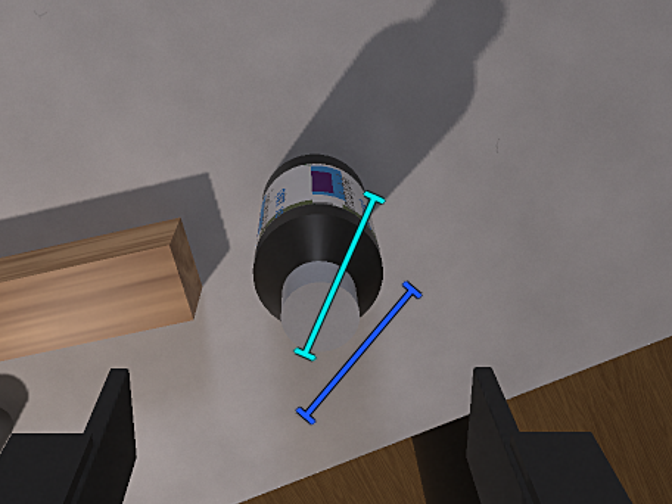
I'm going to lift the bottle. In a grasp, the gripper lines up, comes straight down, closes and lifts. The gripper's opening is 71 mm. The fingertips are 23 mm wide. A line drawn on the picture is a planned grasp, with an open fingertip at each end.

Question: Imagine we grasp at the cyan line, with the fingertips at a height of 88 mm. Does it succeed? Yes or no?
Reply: Yes
